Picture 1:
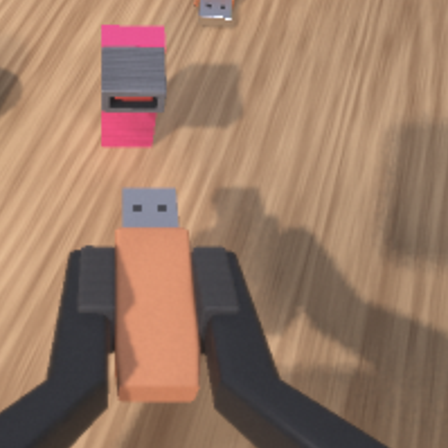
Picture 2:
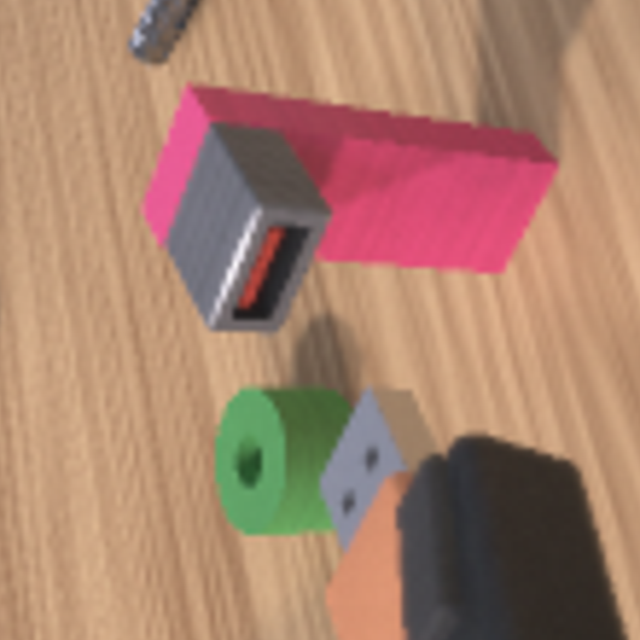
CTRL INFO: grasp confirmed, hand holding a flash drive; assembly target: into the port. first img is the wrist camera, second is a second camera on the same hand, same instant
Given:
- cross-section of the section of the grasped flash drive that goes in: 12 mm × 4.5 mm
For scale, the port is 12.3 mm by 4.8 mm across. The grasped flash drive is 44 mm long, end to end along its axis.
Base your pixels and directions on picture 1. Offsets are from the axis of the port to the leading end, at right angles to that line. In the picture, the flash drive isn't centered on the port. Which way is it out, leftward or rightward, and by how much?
Rightward, 3 mm
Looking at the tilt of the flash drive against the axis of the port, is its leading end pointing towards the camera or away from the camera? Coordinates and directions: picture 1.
away
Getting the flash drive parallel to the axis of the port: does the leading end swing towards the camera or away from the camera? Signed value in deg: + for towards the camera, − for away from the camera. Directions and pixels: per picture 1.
7
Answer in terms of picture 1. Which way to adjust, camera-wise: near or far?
Far.
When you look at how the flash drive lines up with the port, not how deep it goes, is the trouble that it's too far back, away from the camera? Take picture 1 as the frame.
No
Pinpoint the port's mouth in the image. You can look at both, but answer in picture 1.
(133, 102)
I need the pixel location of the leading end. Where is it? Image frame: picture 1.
(148, 193)
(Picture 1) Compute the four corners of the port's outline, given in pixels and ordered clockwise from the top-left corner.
(108, 96), (158, 97), (156, 109), (108, 108)
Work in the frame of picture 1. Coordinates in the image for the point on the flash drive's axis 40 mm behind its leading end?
(156, 373)
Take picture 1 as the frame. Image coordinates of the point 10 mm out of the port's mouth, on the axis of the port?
(133, 135)
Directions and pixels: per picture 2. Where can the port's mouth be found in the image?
(270, 273)
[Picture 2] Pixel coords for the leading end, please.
(364, 437)
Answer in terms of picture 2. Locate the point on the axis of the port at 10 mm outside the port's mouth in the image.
(307, 336)
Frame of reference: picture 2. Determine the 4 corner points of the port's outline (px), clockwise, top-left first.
(270, 223), (312, 226), (270, 320), (230, 318)
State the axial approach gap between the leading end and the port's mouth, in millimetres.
27 mm
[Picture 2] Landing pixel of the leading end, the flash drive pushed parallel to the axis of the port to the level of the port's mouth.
(255, 248)
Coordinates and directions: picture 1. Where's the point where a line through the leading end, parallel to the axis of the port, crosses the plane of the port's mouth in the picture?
(145, 95)
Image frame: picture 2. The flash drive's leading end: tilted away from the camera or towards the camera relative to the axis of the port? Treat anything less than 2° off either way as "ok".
away
